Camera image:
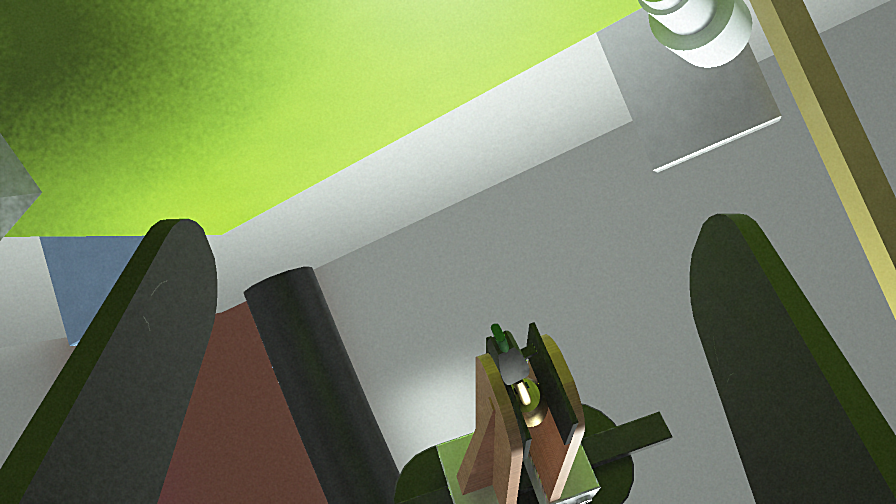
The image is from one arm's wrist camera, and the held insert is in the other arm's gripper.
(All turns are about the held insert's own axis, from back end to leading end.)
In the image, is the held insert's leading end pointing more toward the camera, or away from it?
toward
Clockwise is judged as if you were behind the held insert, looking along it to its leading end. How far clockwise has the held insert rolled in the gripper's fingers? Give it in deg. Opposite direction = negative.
5
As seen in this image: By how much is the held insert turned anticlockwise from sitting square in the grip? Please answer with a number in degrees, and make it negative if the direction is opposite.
5
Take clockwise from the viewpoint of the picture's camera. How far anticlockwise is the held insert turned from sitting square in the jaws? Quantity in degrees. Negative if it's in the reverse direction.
5
